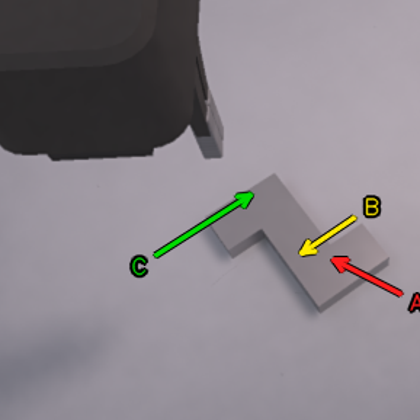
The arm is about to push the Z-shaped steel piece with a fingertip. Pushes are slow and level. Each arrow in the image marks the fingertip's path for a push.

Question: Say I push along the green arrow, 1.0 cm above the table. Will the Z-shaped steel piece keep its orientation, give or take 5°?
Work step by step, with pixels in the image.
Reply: The push goes from (156, 255) to (250, 195).
In the image, it goes mostly right.
The center of mass is at (296, 241).
The push's line passes above the center of mass.
Pushing right, above the center of mass, turns it clockwise.
Answer: No.
